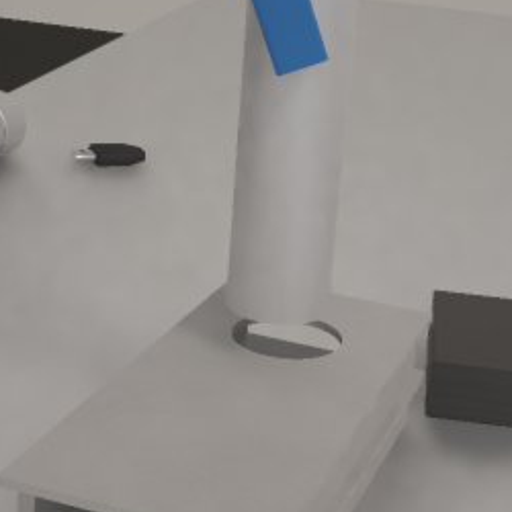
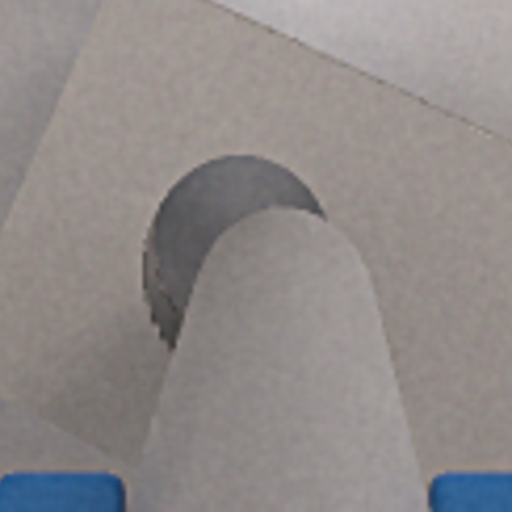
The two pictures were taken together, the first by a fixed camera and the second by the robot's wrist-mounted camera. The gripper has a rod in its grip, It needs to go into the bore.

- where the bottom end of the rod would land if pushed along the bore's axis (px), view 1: [273, 345]
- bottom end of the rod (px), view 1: [277, 304]
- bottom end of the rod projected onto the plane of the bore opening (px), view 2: [282, 295]
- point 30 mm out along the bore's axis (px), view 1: [299, 196]
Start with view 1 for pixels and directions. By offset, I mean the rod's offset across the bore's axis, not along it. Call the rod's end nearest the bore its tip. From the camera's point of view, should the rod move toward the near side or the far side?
Toward the far side.
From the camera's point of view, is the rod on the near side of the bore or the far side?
The near side.
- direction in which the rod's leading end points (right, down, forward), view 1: [-0.09, 0.95, 0.29]
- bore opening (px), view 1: [286, 335]
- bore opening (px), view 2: [239, 265]
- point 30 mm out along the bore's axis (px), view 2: [229, 341]
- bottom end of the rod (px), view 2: [283, 315]
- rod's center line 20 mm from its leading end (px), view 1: [285, 209]
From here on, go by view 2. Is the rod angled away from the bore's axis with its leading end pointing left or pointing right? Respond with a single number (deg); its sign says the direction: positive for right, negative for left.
1
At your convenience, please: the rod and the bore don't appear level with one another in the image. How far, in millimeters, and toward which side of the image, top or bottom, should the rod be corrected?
Toward the top, 3 mm
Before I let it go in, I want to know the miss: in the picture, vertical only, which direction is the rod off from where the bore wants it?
Down
